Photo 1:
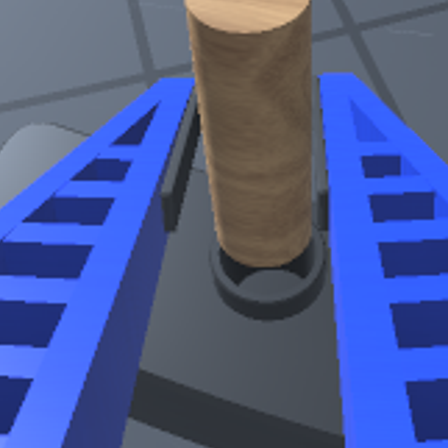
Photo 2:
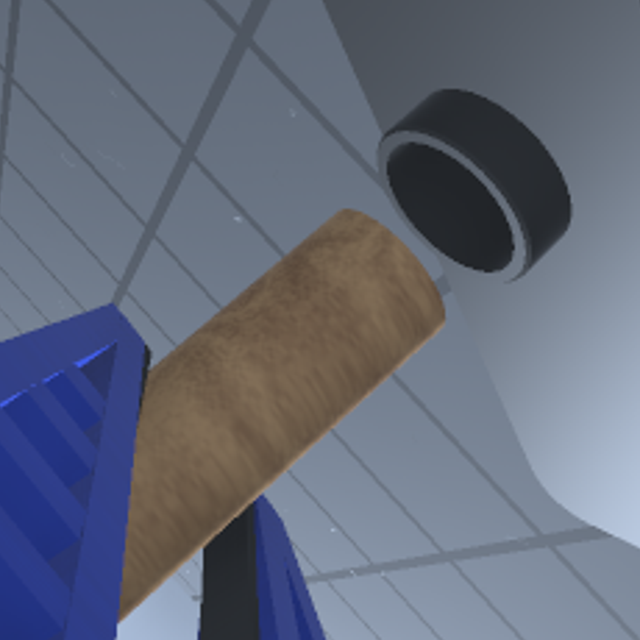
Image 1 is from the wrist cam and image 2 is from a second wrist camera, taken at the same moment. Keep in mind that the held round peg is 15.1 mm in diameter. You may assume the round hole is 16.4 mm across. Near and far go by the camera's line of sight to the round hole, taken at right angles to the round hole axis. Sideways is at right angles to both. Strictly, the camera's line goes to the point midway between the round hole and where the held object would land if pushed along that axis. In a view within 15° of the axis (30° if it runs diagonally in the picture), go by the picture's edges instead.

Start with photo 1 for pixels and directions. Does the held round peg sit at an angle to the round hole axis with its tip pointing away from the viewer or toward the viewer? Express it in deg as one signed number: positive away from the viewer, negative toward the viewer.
-4

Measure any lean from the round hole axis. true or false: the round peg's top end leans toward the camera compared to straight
false

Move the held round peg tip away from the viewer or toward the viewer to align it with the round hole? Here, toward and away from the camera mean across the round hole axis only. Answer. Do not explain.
Away

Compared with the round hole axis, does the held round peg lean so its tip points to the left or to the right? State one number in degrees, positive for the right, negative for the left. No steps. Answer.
-1
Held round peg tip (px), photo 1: [264, 228]
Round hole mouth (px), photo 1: [267, 251]
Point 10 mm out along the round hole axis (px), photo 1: [264, 221]
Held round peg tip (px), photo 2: [388, 270]
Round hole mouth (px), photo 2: [448, 208]
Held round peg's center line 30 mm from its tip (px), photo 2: [153, 476]
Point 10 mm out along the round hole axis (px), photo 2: [382, 269]
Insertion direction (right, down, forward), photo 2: [0.71, -0.60, 0.37]
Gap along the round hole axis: 10.3 mm
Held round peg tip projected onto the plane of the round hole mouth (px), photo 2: [456, 207]
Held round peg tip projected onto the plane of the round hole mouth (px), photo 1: [267, 258]
